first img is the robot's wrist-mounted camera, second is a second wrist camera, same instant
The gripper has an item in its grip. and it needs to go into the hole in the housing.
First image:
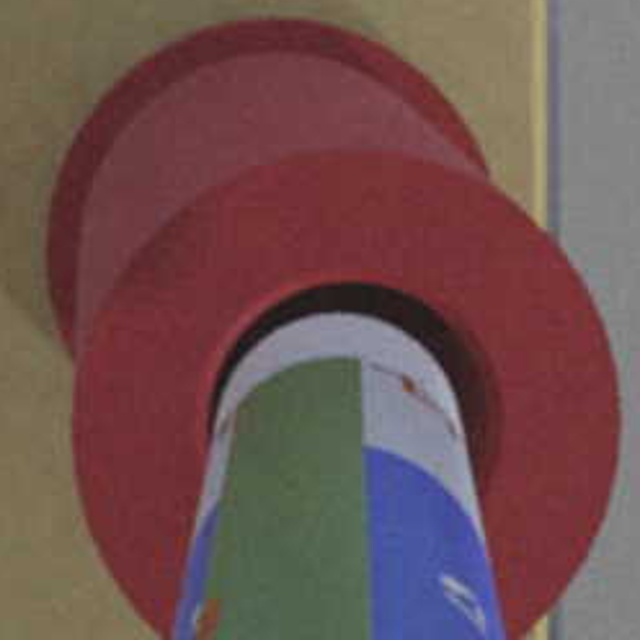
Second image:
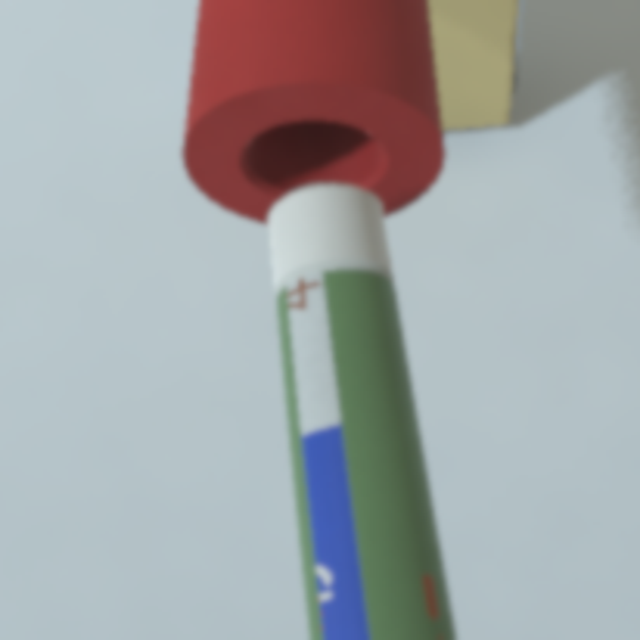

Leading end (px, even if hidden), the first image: [338, 431]
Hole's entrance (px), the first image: [349, 426]
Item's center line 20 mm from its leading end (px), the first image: [338, 571]
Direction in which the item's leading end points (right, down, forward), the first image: [0.00, 0.04, 1.00]
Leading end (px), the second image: [324, 207]
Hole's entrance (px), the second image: [313, 163]
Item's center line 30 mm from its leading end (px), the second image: [367, 525]
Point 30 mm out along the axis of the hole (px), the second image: [314, 473]
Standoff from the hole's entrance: 4.4 mm
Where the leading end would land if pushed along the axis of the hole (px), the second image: [324, 168]
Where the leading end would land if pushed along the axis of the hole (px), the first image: [328, 407]
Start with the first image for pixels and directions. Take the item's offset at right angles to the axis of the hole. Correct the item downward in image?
Yes
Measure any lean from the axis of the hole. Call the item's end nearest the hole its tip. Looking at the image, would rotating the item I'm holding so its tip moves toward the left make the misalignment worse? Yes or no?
No
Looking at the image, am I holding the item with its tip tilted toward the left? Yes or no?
No
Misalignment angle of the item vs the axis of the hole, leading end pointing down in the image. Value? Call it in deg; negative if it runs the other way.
0
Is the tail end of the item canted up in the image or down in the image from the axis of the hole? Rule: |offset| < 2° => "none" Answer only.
none
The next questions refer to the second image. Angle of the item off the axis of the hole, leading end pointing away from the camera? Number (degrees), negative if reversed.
0
